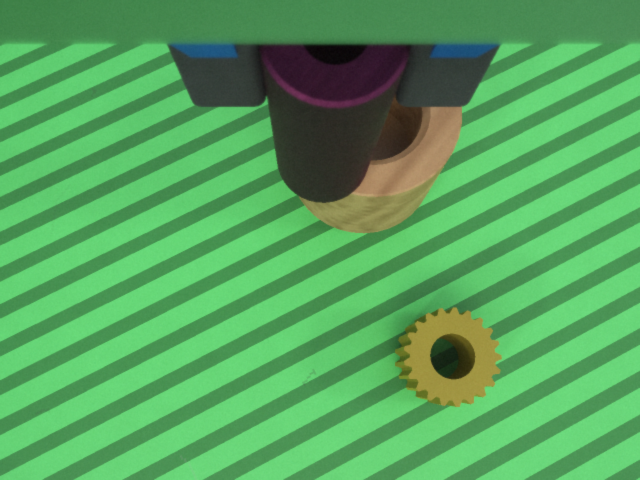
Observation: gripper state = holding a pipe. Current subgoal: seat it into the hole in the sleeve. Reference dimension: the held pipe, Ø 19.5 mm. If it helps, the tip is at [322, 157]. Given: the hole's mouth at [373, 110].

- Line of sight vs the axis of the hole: 24 degrees
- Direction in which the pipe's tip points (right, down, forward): [-0.02, 0.16, 0.99]

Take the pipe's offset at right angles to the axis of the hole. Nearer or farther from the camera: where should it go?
farther
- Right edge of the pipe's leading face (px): [368, 164]
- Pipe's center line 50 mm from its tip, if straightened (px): [327, 32]

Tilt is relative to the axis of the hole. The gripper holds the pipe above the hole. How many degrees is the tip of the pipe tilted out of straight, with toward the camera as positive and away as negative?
-3°
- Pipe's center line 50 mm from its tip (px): [333, 50]

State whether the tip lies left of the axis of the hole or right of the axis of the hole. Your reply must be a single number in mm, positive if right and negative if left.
-9
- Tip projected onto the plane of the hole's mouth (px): [322, 158]

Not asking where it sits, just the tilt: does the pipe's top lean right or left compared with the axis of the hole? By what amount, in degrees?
Right, 1 degree
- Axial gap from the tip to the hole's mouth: 1 mm
